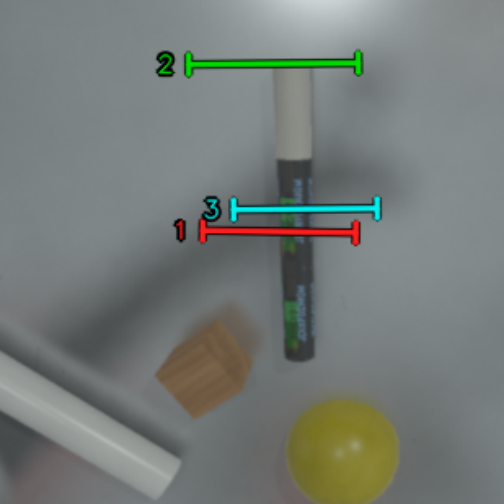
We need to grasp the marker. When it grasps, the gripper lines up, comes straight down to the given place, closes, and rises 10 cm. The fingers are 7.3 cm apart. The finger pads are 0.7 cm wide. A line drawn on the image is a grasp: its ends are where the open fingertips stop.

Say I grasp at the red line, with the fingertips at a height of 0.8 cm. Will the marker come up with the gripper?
Yes
